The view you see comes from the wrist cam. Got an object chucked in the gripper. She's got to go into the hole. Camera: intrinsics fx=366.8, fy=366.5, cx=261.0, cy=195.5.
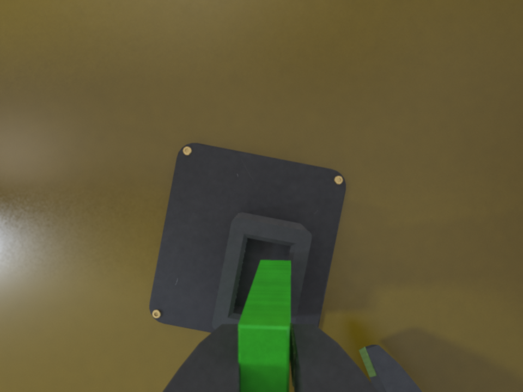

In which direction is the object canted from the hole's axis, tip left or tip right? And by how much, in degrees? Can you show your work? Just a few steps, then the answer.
Tip at (275, 291)
50 mm back along its center line: (268, 345)
If it were straight, that would be at (281, 336)
The difference has a component of 13.7 px left
At about 3.17 px/mm, that's 13.7 / 3.17 = 4.3 mm
Its tail end leans asin(4.3 / 50) = 5° that way, so its tip points right
Final answer: Right, 5 degrees

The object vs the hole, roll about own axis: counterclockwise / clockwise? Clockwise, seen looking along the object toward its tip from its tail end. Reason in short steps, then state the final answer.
Across its tip, its midline runs from (262, 291) to (289, 291)
Matched to the hole, that would run from (262, 288) to (289, 294)
So it's rolled about 11° counterclockwise
Final answer: Counterclockwise

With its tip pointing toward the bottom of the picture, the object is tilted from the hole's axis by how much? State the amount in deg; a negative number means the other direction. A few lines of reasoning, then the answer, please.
Tip at (275, 291)
50 mm back along its center line: (268, 345)
If it were straight, that would be at (281, 336)
The difference has a component of 9.0 px toward the bottom of the picture
At about 3.13 px/mm, that's 9.0 / 3.13 = 2.9 mm
Its tail end leans asin(2.9 / 50) = 3° that way, so its tip points toward the top of the picture
Final answer: -3

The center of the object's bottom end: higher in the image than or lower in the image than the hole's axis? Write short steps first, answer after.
Tip at (275, 291), hole at (261, 280)
Gap along the axis ≈ 6.7 mm
Pushed straight in, it lands at (275, 287)
Its miss has a component of 6.8 px toward the bottom of the picture
Scale that way ≈ 2.11 px/mm
Offset = 6.8 / 2.11 = 3.2 mm
Final answer: Lower

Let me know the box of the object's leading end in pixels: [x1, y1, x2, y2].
[262, 260, 289, 321]

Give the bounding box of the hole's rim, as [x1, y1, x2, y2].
[232, 238, 291, 322]

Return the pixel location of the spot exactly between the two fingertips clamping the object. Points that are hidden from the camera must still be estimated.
(267, 338)

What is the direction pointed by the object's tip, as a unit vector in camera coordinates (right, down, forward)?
[0.09, -0.08, 0.99]
